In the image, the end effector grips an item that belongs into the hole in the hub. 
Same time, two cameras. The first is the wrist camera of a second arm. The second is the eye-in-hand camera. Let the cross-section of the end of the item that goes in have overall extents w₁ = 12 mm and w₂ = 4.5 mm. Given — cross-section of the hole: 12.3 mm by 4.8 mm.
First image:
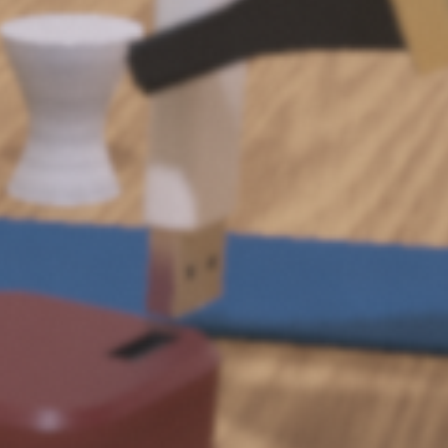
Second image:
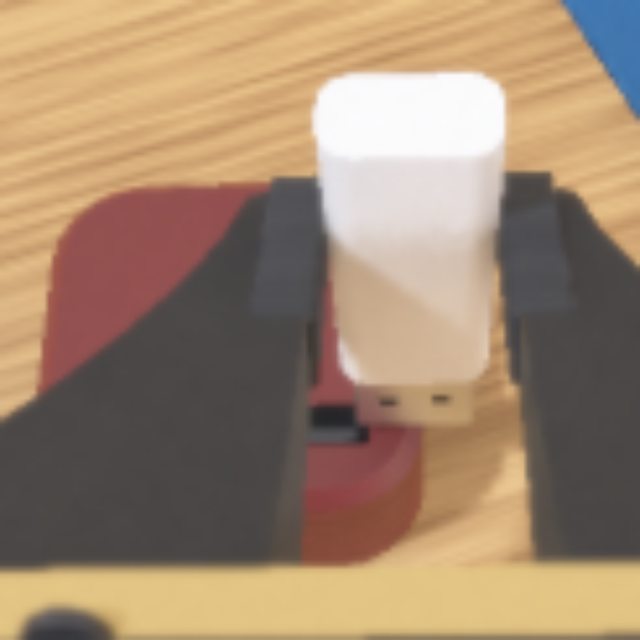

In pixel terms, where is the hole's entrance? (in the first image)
(143, 346)
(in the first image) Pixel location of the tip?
(183, 305)
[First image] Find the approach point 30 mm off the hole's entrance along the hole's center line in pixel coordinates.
(157, 117)
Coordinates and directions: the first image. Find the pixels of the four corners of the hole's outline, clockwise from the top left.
(102, 355), (152, 330), (184, 337), (134, 362)
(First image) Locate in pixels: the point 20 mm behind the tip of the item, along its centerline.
(193, 157)
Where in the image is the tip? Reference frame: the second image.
(414, 405)
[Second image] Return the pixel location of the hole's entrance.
(311, 425)
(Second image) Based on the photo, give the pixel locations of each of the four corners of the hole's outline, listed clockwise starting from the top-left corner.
(253, 406), (369, 402), (369, 444), (252, 447)
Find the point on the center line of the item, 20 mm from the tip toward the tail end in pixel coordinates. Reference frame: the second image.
(413, 310)
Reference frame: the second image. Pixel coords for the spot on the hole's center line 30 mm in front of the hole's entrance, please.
(287, 278)
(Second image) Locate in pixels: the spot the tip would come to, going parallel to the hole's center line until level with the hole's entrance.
(414, 415)
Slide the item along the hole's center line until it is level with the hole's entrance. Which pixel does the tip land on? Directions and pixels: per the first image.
(182, 323)
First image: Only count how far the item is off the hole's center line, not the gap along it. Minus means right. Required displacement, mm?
4.7 mm
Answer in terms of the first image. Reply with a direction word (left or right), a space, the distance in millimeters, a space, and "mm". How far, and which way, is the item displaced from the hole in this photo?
right 4.7 mm
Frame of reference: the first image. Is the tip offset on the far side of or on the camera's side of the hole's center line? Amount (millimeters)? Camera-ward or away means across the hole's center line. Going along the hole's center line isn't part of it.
9.9 mm to the far side
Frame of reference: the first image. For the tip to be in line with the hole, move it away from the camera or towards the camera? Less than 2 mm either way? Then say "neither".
towards
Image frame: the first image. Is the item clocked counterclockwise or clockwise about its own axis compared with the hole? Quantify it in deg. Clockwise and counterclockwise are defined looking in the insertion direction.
1 degree clockwise
